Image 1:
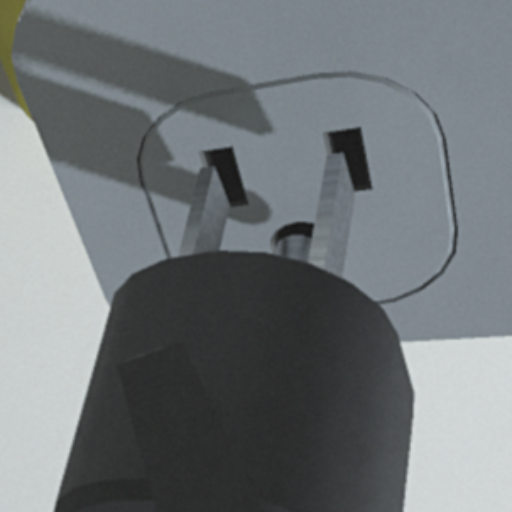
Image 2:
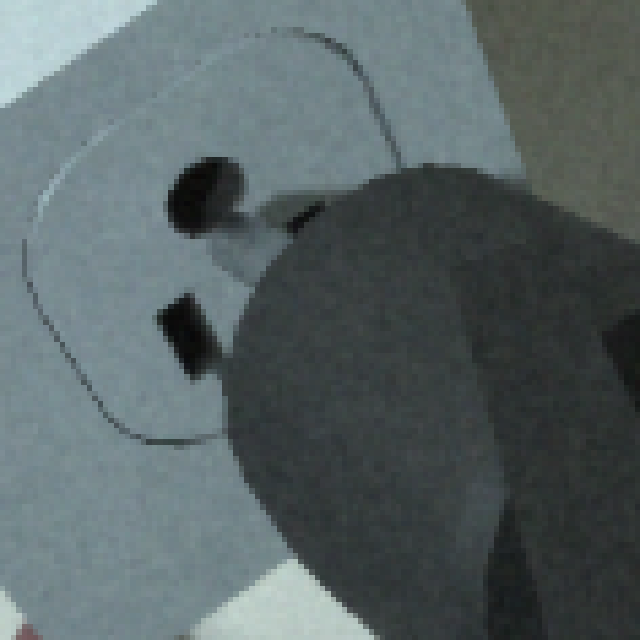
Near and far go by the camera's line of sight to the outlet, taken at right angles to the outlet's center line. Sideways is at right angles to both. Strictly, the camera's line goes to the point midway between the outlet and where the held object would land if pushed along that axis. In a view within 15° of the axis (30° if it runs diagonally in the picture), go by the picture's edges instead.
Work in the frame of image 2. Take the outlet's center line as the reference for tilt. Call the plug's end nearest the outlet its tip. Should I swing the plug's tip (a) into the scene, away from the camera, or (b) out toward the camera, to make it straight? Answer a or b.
b

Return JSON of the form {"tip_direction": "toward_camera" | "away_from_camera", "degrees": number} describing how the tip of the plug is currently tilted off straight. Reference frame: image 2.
{"tip_direction": "away_from_camera", "degrees": 6}

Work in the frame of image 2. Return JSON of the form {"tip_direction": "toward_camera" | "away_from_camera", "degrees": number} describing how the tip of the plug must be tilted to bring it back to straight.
{"tip_direction": "toward_camera", "degrees": 6}

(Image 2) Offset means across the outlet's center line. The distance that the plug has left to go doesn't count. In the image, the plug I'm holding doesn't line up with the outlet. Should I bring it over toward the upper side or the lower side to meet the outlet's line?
upper

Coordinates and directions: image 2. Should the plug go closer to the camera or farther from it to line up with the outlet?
Closer

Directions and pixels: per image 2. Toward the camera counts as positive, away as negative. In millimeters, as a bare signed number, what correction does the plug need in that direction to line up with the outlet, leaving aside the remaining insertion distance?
2

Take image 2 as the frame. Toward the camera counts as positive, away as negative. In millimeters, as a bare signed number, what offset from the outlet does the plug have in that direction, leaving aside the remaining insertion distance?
-2

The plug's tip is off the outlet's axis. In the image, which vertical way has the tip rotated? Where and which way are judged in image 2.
Down

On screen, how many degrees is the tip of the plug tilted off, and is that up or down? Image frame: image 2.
7°, down

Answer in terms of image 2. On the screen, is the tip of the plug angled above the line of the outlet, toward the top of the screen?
No

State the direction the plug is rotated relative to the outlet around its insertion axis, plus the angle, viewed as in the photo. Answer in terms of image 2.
counterclockwise, 2°

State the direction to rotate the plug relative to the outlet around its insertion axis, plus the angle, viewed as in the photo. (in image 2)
clockwise, 2°
